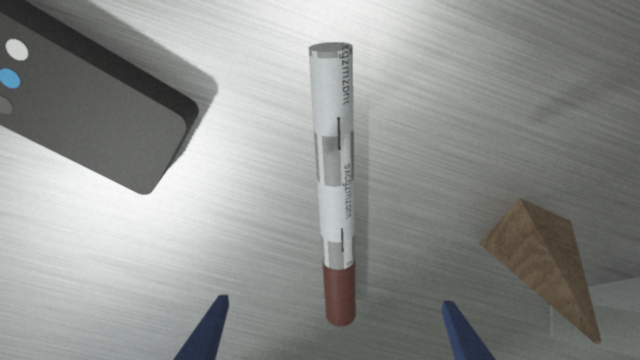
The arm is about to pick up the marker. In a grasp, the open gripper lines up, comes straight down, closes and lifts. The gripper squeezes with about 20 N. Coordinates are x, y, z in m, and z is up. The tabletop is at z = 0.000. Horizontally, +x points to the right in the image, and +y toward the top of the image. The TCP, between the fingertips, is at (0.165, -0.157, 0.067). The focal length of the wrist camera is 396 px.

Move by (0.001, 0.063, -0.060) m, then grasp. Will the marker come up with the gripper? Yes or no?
Yes

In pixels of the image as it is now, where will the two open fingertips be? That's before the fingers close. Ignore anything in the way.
(246, 49) and (431, 53)

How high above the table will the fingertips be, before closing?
0.008 m

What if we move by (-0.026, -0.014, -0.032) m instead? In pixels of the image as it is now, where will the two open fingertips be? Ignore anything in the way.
(186, 261) and (352, 265)

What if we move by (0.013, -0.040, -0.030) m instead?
(284, 310) and (440, 315)

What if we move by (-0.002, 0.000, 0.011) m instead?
(214, 327) and (444, 333)

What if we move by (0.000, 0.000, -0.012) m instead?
(236, 272) and (433, 277)

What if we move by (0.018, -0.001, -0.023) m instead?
(292, 251) and (476, 256)

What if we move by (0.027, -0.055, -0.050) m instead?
(318, 299) and (454, 303)
